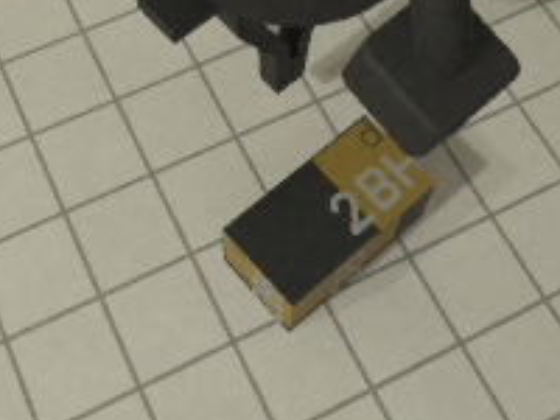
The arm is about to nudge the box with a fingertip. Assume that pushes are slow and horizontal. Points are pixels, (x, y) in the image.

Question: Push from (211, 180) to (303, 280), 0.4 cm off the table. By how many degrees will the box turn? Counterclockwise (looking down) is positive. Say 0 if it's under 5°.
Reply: 38
